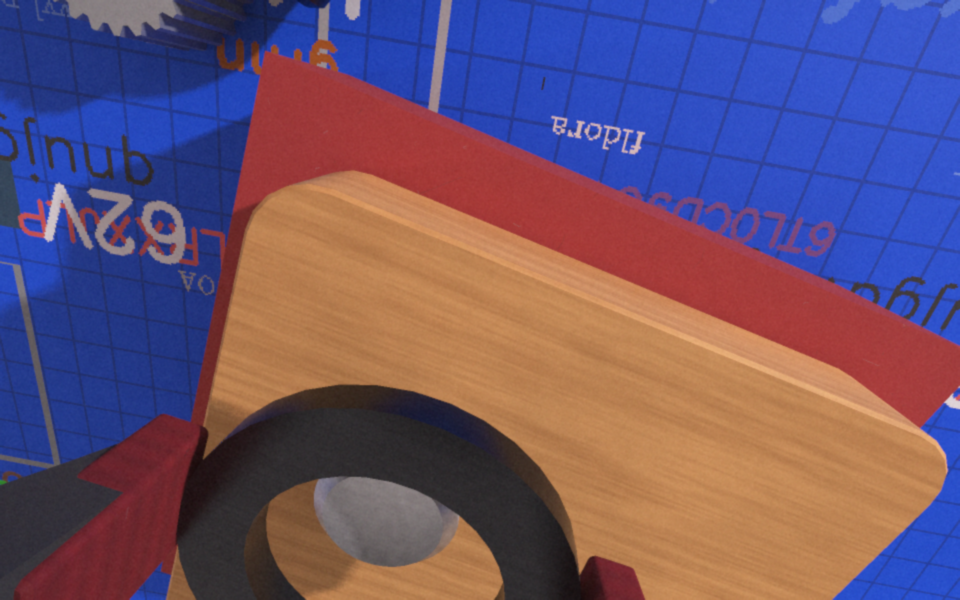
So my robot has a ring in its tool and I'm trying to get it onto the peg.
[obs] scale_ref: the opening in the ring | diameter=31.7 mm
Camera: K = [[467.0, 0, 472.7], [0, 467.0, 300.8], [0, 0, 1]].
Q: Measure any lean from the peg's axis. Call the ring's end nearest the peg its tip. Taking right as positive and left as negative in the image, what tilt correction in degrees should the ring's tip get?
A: -2°
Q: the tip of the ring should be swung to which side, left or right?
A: left
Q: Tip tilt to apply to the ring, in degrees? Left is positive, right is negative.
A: +2°
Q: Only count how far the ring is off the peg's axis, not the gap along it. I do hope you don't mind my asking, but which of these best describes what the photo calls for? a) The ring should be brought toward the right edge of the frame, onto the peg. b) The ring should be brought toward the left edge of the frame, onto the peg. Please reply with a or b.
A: b
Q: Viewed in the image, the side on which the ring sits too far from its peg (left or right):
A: Right
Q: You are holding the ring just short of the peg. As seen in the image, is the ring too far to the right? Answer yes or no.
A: Yes
